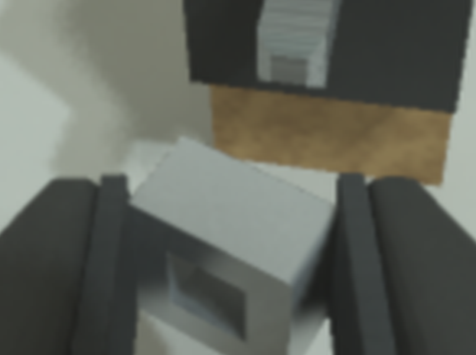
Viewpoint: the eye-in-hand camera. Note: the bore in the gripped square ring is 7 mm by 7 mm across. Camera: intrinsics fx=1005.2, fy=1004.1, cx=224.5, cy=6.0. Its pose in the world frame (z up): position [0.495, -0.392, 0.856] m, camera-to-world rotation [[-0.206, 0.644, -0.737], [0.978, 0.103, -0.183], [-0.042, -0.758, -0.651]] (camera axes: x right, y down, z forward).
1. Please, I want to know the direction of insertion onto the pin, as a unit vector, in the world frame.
[-1.00, 0.00, 0.00]
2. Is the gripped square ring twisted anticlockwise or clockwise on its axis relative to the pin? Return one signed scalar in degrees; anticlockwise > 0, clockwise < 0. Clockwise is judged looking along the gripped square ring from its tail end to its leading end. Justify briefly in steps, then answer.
Across its leading end, its midline runs from (184, 188) to (337, 263)
Matched to the pin, that would run from (184, 190) to (337, 261)
So it's rolled about 2° clockwise
So: -2
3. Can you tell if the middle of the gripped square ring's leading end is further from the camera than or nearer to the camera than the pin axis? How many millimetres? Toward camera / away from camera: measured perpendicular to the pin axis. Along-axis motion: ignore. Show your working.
Leading end at (258, 224), pin at (288, 69)
Gap along the axis ≈ 15.8 mm
Pushed straight on, it lands at (288, 89)
Its miss has a component of 18.6 px further from the camera
Scale that way ≈ 7.53 px/mm
Offset = 18.6 / 7.53 = 2.5 mm
So: 2.5 mm further
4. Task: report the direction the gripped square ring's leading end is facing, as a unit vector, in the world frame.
[-0.94, 0.33, -0.01]
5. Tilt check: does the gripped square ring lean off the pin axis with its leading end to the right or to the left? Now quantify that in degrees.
19° right
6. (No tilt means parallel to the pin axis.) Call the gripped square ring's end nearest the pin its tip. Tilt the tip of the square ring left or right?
Left
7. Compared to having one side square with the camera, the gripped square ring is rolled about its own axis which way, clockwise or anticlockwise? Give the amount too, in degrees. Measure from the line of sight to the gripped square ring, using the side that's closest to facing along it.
20° anticlockwise
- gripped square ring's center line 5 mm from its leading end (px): (226, 268)
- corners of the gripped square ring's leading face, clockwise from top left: (181, 131), (344, 206), (331, 313), (187, 239)
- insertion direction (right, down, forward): [0.21, -0.64, 0.74]
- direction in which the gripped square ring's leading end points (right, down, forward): [0.52, -0.56, 0.64]
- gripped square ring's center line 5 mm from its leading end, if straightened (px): (246, 275)
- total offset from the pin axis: 2.5 mm
